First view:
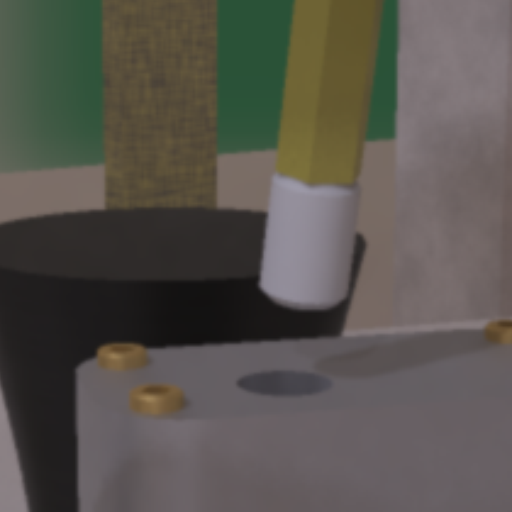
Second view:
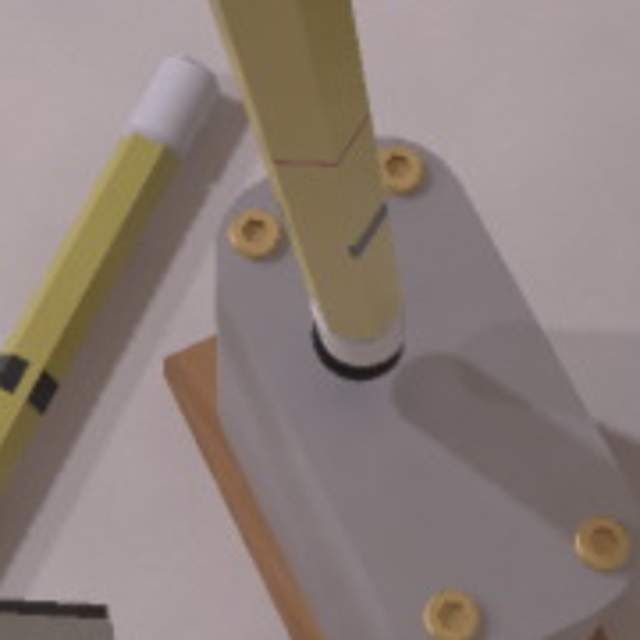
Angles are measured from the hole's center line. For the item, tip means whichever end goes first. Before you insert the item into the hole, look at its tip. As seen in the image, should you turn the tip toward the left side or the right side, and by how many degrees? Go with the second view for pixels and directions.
The left side, 5 degrees

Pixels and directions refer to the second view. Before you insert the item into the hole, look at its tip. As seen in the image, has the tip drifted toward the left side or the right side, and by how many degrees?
The right side, 5 degrees

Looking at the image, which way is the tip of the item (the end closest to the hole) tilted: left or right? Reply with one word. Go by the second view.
right

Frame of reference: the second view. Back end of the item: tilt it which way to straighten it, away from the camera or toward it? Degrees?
Away from the camera, 8°

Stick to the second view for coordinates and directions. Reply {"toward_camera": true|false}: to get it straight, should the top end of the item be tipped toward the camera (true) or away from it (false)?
{"toward_camera": false}

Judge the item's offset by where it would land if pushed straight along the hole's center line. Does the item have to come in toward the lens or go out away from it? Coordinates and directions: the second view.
out
